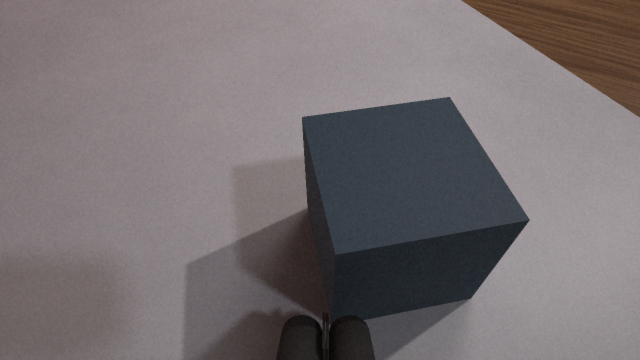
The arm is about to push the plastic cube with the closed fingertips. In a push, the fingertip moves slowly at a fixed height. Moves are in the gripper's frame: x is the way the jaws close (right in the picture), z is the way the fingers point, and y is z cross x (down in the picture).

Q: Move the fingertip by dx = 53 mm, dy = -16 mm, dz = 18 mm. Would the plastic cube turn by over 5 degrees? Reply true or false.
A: true
